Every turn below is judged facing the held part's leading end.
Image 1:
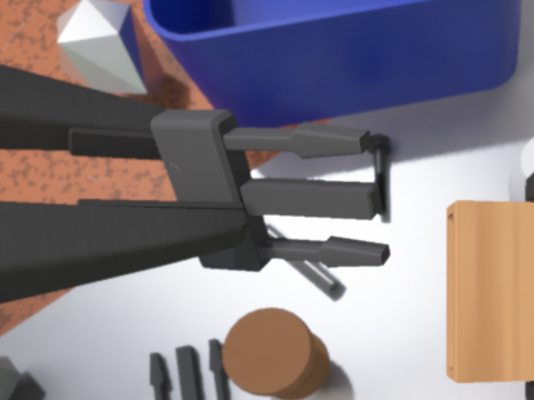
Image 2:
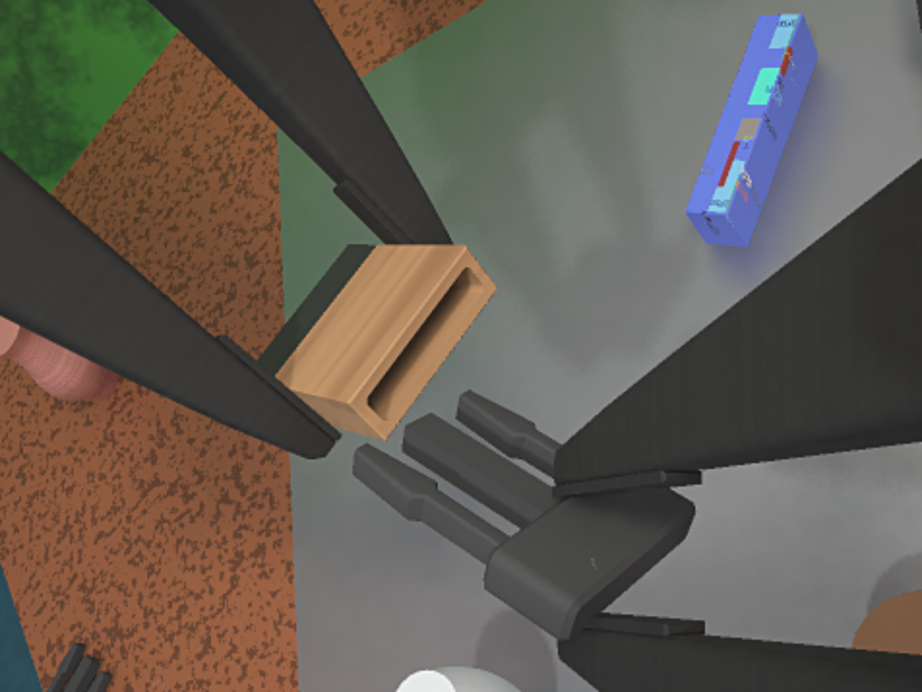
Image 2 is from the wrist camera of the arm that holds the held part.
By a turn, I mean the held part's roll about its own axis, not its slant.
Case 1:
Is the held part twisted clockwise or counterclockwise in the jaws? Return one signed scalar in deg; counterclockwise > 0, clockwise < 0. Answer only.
-30
